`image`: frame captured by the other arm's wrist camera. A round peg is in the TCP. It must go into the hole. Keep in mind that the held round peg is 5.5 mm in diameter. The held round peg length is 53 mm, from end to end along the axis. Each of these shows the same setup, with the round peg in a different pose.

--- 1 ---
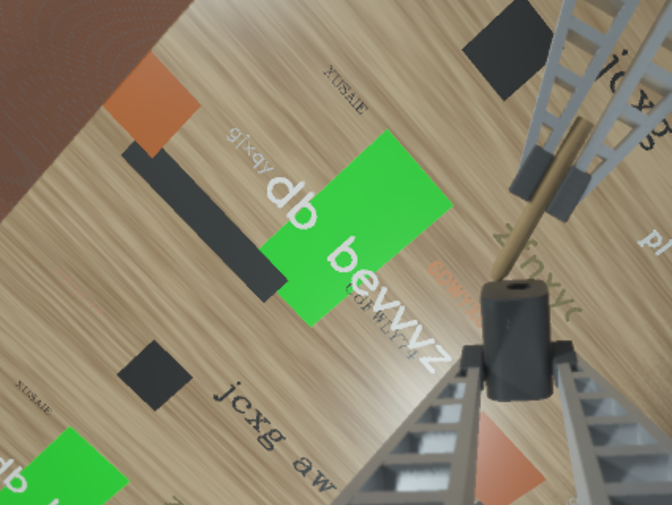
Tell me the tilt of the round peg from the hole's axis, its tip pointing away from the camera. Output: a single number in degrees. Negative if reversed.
-2
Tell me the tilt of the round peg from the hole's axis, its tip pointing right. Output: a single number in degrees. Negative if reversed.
-33
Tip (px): [495, 279]
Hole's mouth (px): [519, 286]
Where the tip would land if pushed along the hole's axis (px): [495, 287]

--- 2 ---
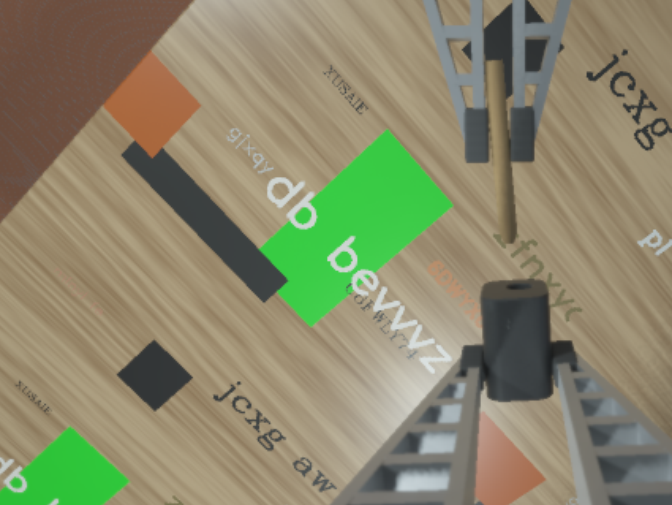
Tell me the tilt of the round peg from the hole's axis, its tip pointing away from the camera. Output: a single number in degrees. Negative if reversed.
7
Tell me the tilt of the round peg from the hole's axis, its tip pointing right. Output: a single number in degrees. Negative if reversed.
2
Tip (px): [509, 242]
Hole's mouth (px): [519, 286]
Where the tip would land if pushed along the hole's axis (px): [511, 281]

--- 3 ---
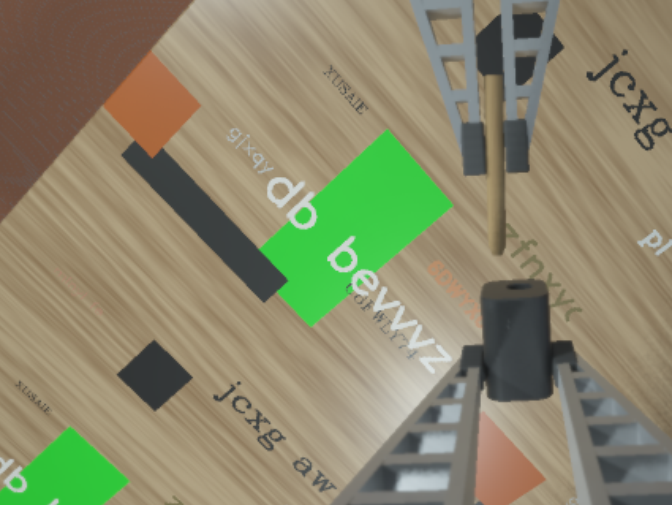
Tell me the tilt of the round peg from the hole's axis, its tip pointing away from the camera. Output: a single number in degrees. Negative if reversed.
1
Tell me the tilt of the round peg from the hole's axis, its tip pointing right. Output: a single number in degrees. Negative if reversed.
-2
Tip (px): [497, 254]
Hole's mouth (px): [519, 286]
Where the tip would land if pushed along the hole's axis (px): [499, 281]
